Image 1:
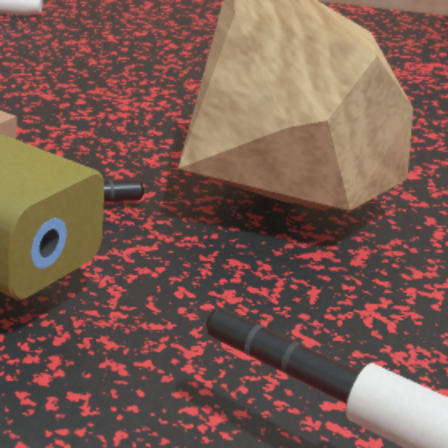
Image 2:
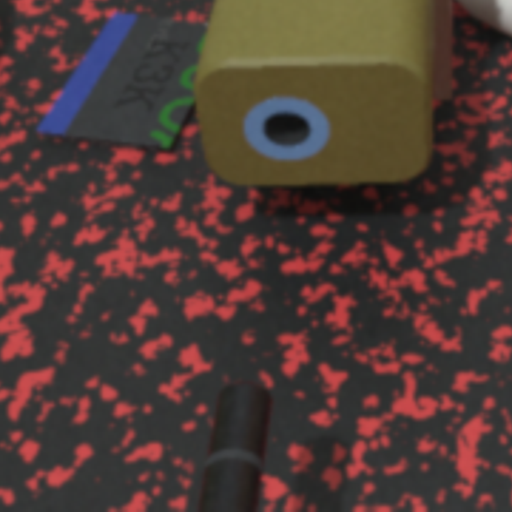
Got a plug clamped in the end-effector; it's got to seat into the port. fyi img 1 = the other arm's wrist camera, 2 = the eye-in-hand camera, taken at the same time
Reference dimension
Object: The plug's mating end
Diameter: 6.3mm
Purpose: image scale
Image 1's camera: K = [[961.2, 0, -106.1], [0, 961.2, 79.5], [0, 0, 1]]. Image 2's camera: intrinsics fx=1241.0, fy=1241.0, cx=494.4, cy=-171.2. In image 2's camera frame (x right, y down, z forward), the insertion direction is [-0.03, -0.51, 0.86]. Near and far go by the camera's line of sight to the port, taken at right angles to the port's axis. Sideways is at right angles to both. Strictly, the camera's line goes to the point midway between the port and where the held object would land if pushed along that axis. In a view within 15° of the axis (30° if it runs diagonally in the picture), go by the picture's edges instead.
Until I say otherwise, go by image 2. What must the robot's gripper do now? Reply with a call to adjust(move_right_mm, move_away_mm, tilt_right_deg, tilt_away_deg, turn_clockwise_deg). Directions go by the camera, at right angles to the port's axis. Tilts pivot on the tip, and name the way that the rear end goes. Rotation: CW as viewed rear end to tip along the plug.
adjust(-0.2, -0.1, 0, -1, 0)

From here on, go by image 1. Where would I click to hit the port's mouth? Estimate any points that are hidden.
(49, 243)

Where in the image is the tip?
(212, 319)

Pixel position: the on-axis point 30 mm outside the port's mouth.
(158, 294)

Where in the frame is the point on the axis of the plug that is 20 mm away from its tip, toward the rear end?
(307, 365)

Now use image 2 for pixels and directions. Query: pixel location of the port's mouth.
(286, 129)

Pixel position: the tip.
(246, 392)

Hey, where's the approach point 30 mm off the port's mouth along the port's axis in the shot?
(259, 301)

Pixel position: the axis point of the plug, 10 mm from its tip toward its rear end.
(233, 475)

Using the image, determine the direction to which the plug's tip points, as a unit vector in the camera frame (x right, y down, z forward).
[-0.03, -0.52, 0.85]

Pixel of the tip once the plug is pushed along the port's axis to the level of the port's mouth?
(287, 129)

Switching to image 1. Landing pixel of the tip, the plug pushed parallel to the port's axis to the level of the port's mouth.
(49, 243)
